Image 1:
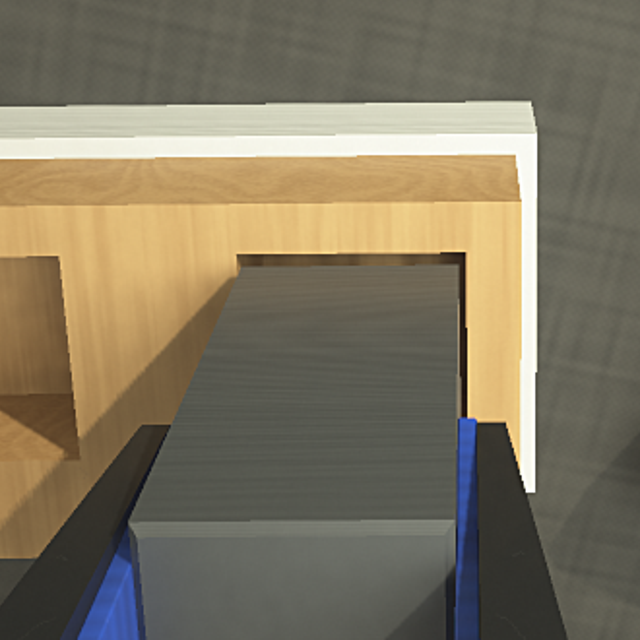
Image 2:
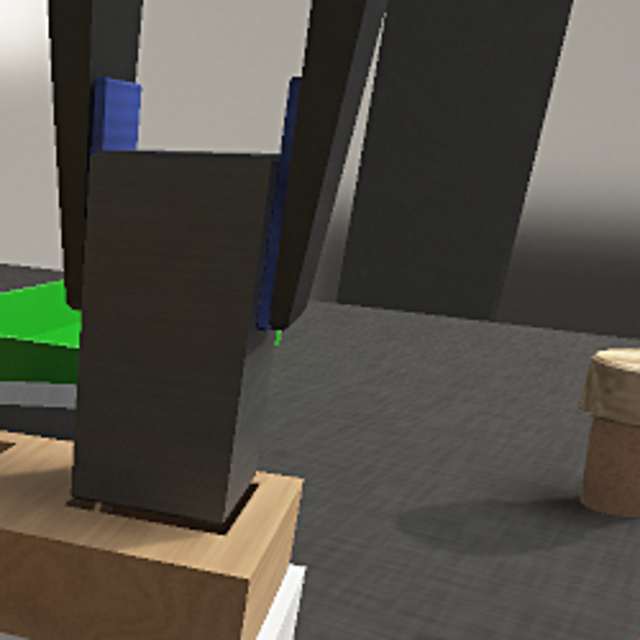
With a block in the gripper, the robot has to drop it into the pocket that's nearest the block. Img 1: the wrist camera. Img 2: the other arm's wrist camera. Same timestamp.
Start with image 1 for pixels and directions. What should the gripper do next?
It's lined up and straight, so push it straight in.
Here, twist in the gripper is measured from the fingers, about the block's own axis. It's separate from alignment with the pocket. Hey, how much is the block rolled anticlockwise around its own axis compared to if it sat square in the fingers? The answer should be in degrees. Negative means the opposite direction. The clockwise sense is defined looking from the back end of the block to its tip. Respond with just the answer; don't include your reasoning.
0
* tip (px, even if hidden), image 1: (354, 361)
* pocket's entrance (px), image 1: (354, 358)
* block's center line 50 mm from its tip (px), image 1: (307, 615)
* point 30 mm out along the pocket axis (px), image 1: (331, 487)
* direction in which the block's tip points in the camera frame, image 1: [0.00, -0.27, 0.96]
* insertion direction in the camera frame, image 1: [0.00, -0.27, 0.96]
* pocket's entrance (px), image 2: (165, 494)
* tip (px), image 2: (166, 489)
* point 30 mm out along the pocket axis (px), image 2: (182, 329)
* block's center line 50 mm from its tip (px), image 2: (196, 197)
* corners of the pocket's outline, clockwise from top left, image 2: (63, 505), (116, 459), (260, 483), (226, 536)
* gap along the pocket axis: 0.9 mm
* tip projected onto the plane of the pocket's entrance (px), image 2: (165, 494)
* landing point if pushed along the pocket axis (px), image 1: (354, 358)
